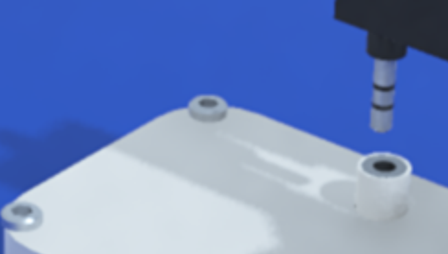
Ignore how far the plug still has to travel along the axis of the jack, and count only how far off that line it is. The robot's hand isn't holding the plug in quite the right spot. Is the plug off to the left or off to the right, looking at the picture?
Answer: It's off to the left.
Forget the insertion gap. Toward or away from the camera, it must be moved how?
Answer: Away from the camera
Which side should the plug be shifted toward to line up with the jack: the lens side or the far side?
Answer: the far side
